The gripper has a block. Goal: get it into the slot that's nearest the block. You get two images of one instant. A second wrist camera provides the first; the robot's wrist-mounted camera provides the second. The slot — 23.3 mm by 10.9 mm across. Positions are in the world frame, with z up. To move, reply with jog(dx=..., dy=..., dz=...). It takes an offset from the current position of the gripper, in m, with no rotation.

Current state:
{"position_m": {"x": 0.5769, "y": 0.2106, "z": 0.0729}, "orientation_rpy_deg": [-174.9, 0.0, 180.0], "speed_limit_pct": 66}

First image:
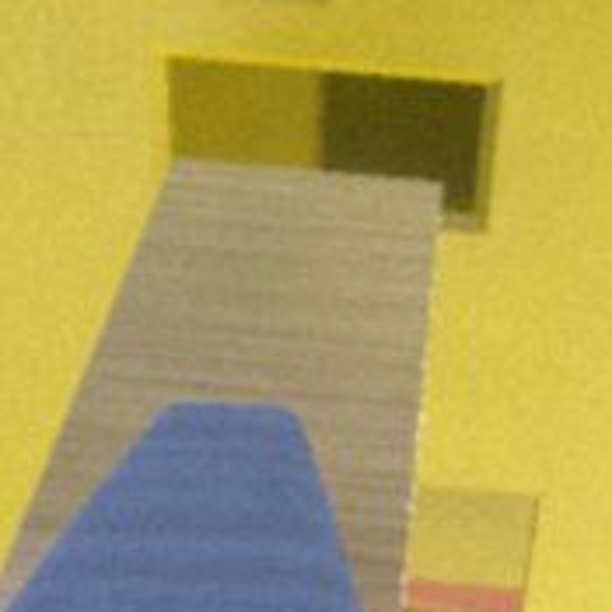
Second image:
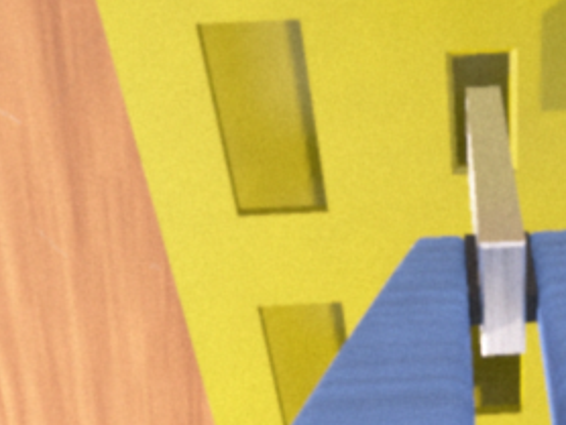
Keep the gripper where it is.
jog(dx=0.0000, dy=0.0000, dz=0.0000)
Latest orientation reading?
[-174.9, 0.0, 180.0]
